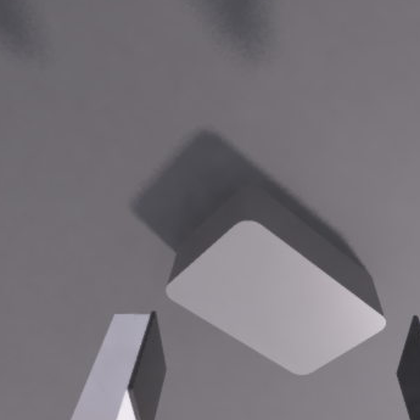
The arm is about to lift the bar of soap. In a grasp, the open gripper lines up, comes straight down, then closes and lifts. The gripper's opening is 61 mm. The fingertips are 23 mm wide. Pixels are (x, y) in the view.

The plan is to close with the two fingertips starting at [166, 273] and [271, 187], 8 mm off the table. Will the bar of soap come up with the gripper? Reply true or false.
true
